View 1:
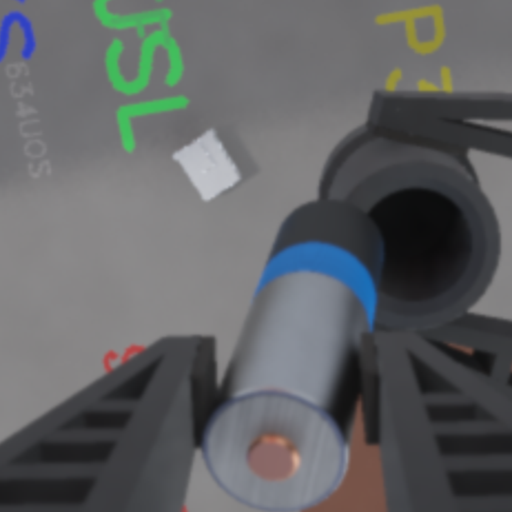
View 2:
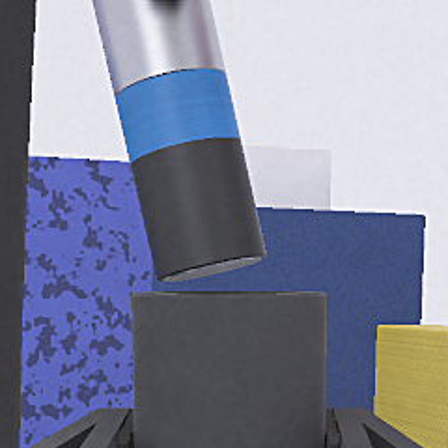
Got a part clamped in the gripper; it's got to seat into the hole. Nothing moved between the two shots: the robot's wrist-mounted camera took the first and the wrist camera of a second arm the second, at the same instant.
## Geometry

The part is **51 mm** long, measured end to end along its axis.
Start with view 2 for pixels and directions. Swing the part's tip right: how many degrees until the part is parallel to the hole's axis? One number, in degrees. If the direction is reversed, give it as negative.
-13
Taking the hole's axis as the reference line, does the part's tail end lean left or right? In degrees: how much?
left, 13 degrees
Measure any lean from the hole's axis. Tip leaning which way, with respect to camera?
Toward the camera.
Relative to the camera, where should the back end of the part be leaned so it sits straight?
Toward the camera
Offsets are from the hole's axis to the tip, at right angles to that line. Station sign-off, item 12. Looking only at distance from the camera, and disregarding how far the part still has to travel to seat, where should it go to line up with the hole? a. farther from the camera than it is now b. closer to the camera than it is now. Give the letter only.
b
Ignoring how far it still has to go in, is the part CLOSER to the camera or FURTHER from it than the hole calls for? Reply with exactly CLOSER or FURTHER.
FURTHER
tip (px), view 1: [329, 249]
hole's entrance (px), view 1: [415, 247]
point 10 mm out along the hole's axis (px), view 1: [421, 264]
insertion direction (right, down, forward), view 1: [0.01, -0.32, 0.95]
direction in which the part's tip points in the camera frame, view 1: [0.12, -0.50, 0.86]
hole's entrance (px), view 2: [229, 292]
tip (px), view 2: [212, 270]
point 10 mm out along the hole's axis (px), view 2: [228, 204]
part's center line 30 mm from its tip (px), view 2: [158, 32]
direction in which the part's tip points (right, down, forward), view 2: [0.22, 0.97, 0.10]
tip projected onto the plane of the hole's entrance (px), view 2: [212, 290]
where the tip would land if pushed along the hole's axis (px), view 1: [329, 245]
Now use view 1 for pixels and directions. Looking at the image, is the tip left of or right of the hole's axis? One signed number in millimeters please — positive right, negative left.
-11
